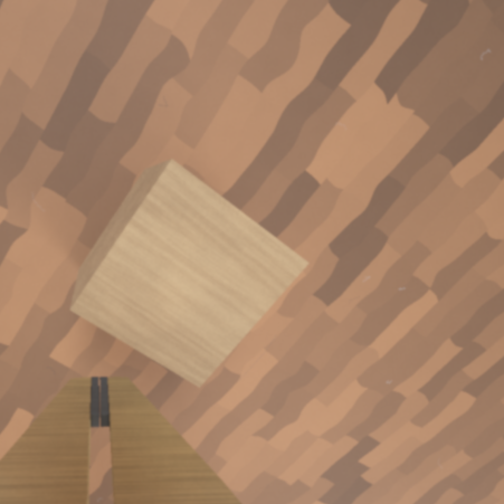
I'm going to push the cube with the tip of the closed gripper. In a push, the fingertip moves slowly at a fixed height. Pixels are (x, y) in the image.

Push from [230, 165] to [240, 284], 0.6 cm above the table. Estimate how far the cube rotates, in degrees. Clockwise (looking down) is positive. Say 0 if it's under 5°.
26
